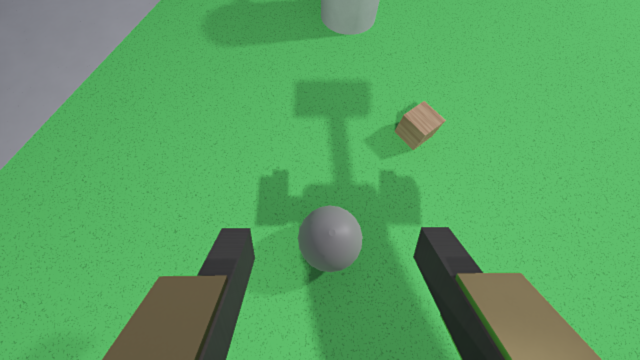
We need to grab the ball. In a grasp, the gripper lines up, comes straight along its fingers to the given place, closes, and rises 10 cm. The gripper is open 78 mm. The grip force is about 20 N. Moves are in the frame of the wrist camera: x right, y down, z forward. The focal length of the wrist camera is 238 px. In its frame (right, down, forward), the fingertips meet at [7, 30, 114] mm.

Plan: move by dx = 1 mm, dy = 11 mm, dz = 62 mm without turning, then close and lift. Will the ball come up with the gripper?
Yes.
